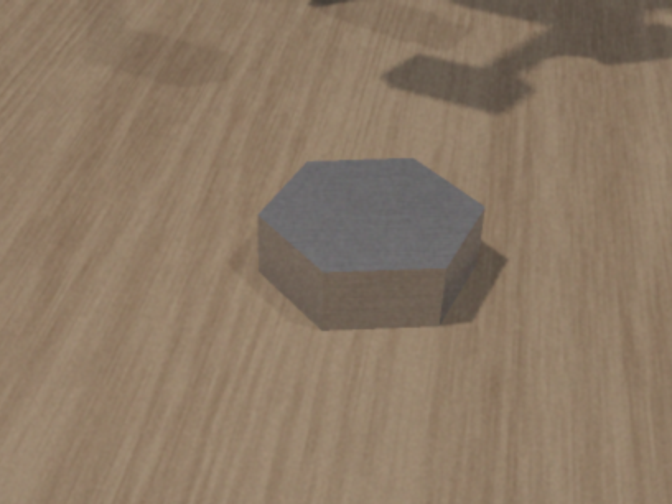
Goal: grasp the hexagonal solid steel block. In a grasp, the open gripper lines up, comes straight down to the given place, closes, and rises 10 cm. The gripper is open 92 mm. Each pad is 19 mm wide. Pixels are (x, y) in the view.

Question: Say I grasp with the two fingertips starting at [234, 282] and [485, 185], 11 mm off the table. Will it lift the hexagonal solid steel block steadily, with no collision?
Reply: Yes.
